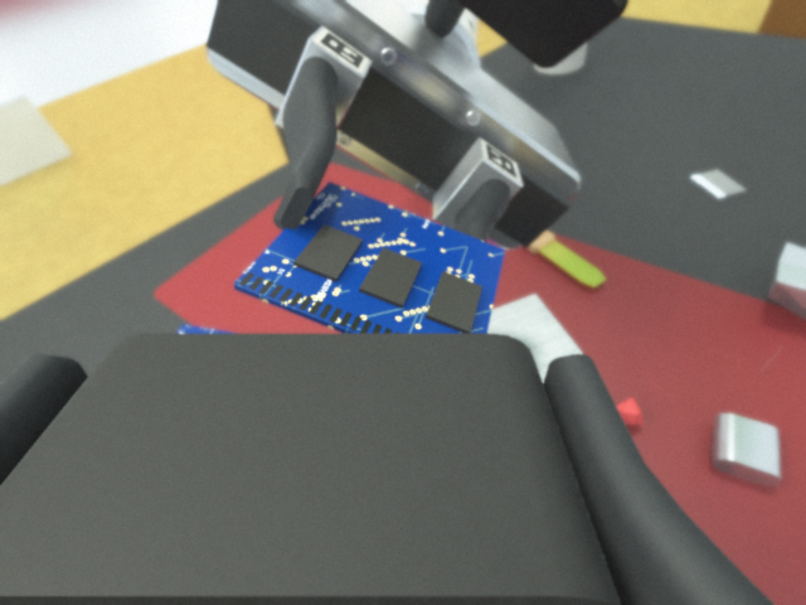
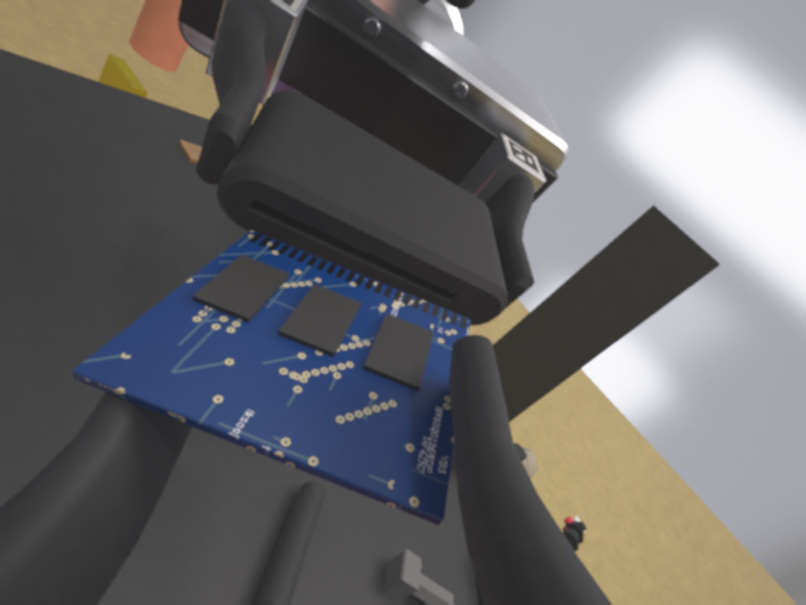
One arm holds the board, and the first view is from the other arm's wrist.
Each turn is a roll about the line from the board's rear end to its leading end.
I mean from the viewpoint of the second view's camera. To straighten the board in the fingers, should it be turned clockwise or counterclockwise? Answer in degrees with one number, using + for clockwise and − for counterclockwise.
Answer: -19
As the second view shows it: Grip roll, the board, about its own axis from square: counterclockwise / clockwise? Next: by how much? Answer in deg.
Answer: Clockwise, 19°
